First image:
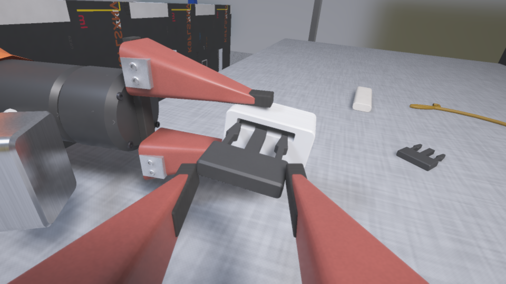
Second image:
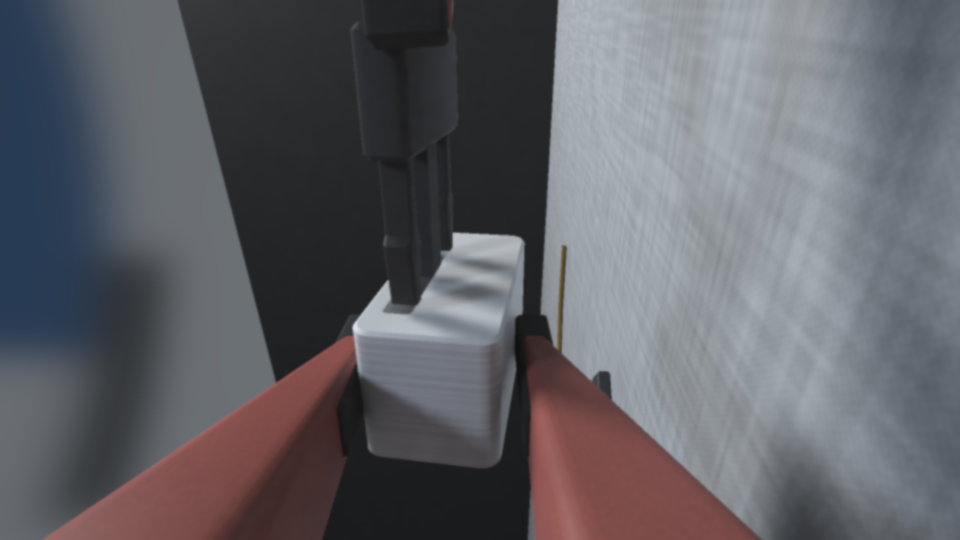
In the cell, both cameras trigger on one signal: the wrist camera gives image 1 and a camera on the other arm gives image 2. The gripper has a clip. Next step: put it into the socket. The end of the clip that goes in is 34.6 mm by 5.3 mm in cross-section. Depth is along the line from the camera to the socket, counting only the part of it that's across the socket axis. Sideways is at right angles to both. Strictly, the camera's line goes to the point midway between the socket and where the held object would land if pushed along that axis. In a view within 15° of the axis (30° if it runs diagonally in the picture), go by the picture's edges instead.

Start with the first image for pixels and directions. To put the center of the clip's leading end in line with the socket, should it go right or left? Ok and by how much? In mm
Right, 1.5 mm
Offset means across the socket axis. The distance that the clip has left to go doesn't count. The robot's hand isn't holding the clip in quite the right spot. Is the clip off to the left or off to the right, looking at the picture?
It's off to the left.
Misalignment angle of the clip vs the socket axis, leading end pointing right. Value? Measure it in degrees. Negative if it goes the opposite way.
0
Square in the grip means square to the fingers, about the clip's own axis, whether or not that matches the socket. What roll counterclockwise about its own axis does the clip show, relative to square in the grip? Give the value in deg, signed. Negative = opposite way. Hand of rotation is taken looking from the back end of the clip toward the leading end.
-12
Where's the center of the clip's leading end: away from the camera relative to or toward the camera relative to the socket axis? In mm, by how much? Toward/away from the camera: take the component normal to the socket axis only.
Away, 2.2 mm
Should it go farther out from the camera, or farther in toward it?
Farther in toward the camera, 2.2 mm.
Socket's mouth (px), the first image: [265, 129]
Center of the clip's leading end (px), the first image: [260, 133]
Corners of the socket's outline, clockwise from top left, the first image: [237, 117], [295, 133], [293, 142], [235, 126]
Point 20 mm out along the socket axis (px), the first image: [257, 145]
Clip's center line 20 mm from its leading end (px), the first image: [252, 149]
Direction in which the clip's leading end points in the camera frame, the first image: [0.22, -0.44, 0.87]
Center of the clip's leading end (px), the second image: [425, 271]
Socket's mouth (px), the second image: [420, 275]
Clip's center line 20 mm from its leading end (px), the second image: [420, 180]
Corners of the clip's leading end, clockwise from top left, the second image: [432, 245], [453, 246], [417, 306], [390, 304]
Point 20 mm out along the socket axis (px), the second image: [415, 187]
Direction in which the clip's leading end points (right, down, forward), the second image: [0.00, 0.92, 0.40]
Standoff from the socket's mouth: 1.9 mm
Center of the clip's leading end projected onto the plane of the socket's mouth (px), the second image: [426, 279]
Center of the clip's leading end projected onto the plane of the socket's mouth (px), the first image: [261, 131]
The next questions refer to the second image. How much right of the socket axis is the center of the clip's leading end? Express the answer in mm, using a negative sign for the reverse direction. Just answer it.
+1.2
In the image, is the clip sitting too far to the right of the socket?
Yes
